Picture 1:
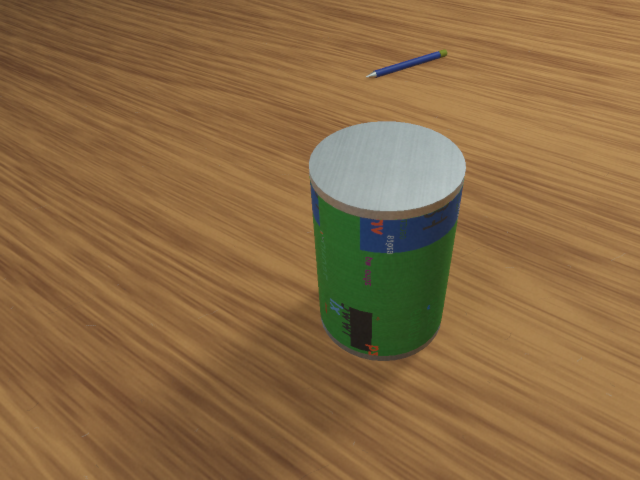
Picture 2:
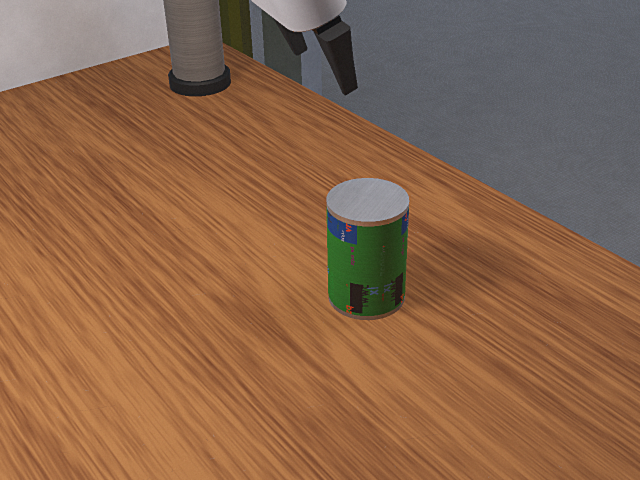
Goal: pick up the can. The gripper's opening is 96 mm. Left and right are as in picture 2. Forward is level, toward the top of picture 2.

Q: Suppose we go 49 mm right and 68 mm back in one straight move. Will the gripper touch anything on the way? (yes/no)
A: no
